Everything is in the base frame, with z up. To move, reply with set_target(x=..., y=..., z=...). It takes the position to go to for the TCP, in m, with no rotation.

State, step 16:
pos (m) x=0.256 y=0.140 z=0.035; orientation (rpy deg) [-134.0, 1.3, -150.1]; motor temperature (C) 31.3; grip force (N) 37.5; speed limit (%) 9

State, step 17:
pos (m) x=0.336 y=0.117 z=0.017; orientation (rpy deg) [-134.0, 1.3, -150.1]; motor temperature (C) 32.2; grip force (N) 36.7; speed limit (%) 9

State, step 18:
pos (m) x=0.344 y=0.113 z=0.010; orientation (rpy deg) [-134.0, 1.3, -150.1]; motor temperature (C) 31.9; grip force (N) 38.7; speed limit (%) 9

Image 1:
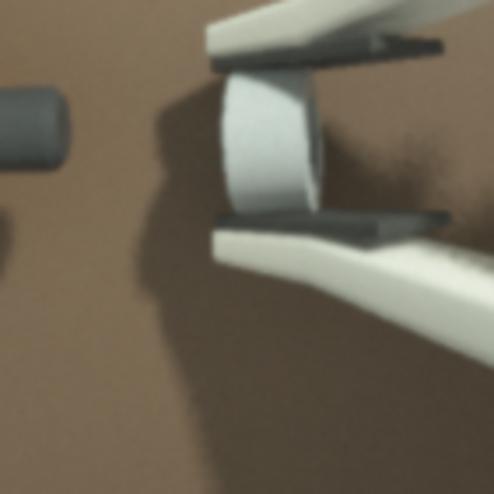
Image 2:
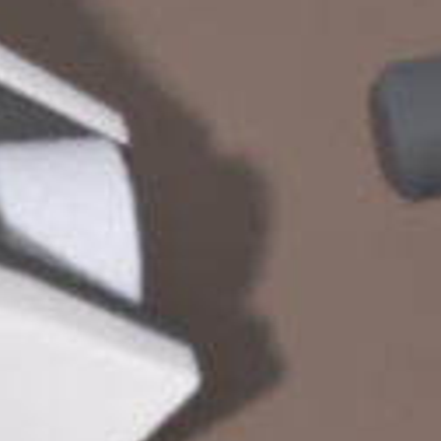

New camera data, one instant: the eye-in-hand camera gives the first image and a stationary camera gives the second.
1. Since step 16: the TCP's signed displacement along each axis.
x=0.088 y=-0.027 z=-0.025

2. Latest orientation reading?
[-134.0, 1.3, -150.1]

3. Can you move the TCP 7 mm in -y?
set_target(x=0.344, y=0.106, z=0.010)
